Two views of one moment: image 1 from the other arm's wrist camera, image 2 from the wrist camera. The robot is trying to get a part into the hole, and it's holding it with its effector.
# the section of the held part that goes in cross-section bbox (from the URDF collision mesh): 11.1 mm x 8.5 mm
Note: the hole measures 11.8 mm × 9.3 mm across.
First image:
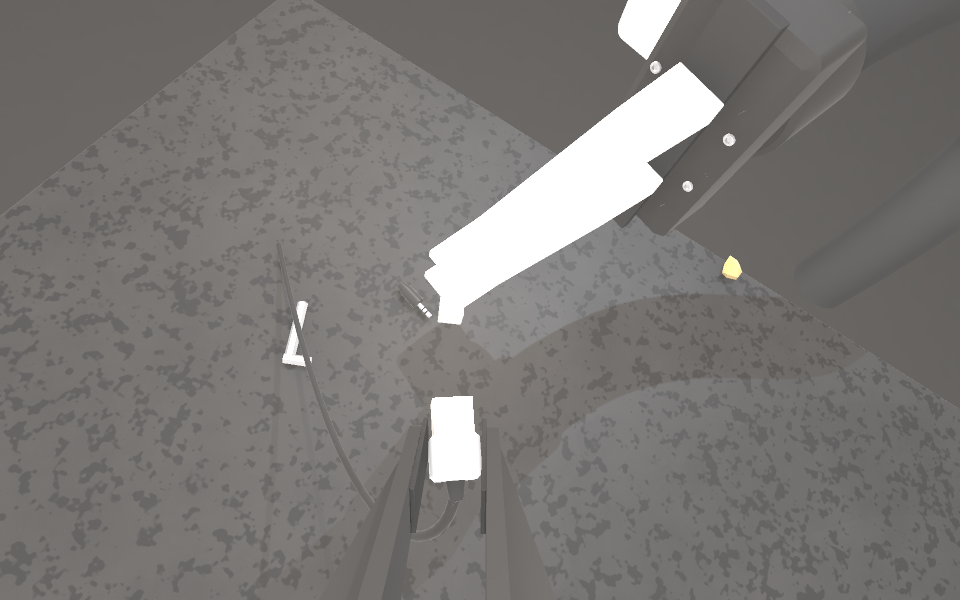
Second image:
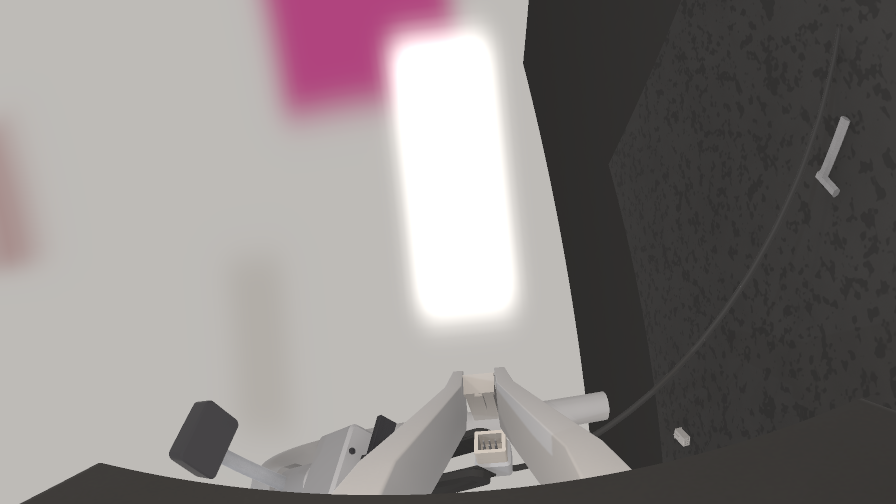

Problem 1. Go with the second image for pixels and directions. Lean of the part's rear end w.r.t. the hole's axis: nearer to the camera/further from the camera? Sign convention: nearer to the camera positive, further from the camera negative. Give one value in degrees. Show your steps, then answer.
If it were straight, the part would be seen about 36° from end-on
It's seen about 27° from end-on
Its rear end leans 36 - 27 = 9° nearer to the camera, so its tip points further from the camera
So: 9

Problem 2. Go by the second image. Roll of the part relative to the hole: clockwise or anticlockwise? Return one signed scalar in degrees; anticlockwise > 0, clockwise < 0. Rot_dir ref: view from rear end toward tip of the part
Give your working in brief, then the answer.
Across its tip, its midline runs from (474, 412) to (499, 410)
Matched to the hole, that would run from (474, 412) to (499, 410)
So it's rolled about 0°
So: 0

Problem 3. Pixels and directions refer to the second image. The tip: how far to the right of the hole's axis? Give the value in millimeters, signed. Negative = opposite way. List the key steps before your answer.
Tip at (486, 411), hole at (489, 441)
Gap along the axis ≈ 29.0 mm
Pushed straight in, it lands at (494, 443)
Its miss has a component of 3.8 px to the right
Scale that way ≈ 2.03 px/mm
Offset = 3.8 / 2.03 = 1.9 mm
So: 1.9

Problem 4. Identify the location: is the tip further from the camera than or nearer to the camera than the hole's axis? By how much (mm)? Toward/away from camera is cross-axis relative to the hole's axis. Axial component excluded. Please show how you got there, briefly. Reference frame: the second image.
The second image: tip at (486, 411), hole at (489, 441)
The first image: tip at (450, 319), hole at (450, 400)
Let g be the gap along the axis, d the offset away from the second image's camera, and s the offset to the right in the second image
s ≈ 1.9 mm
In the second image it looks 13.5 mm out along the axis: 0.53 g + 0.85 d - 0.01 s = 13.5
In the first image it looks 28.3 mm out along the axis: 0.99 g + 0.04 d - 0.14 s = 28.3
Solving: g = 28.9 mm, d = -2.1 mm
So: nearer, 2.1 mm

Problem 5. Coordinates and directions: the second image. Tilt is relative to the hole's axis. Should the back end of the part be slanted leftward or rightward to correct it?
It should be slanted rightward.
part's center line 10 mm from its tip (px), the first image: (452, 292)
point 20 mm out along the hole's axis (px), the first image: (447, 342)
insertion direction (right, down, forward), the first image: [0.07, 0.95, -0.31]
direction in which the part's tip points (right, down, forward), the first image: [-0.08, 0.94, -0.32]
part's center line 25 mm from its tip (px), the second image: (478, 384)
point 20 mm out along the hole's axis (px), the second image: (484, 419)
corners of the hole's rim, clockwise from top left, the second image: (478, 434), (501, 432), (501, 448), (477, 450)
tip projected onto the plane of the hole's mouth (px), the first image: (455, 401)
